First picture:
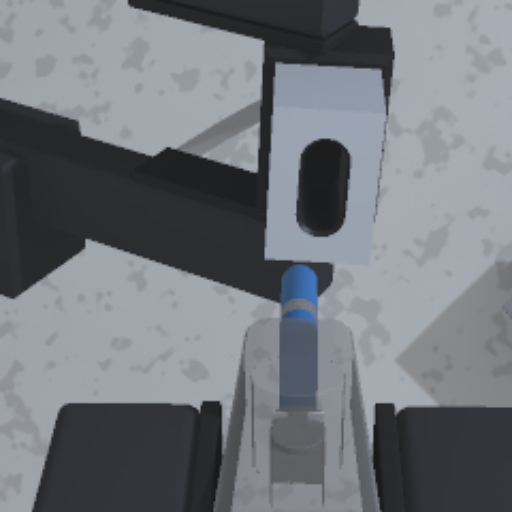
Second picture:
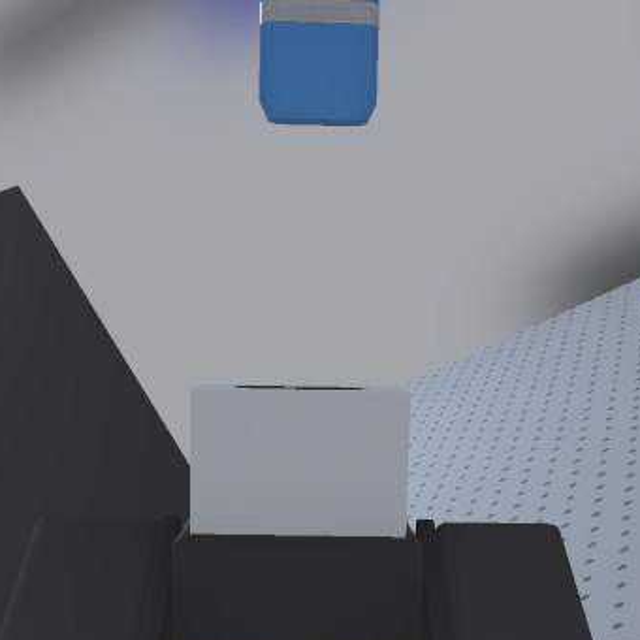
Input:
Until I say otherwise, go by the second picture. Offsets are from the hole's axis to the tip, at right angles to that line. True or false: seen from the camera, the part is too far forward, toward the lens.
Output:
True

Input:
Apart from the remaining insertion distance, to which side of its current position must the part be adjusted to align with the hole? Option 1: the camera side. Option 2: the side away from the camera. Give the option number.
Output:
2

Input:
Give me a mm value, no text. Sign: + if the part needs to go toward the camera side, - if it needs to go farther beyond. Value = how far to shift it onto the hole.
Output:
-2.6

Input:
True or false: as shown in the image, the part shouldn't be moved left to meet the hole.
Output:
False
